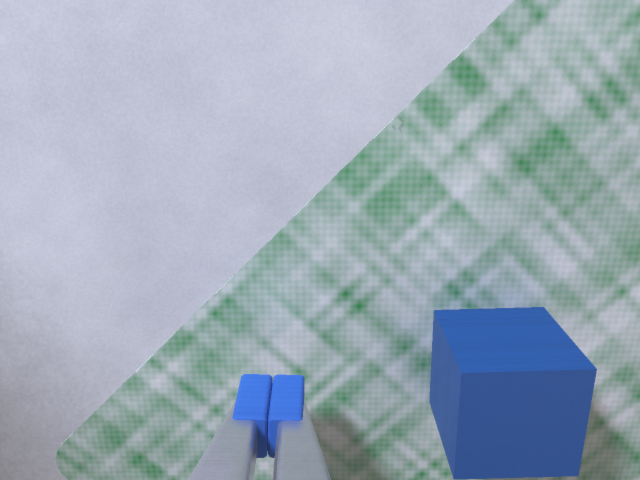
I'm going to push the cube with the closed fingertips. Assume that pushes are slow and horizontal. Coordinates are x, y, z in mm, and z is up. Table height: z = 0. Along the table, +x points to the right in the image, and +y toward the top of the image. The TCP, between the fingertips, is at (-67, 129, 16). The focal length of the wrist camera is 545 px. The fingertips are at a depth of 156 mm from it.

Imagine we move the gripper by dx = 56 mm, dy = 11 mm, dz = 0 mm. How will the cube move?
It slides, and turns clockwise by about 20° (seen from above).

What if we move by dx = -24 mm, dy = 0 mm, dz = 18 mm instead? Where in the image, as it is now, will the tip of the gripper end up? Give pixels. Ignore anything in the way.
(175, 436)
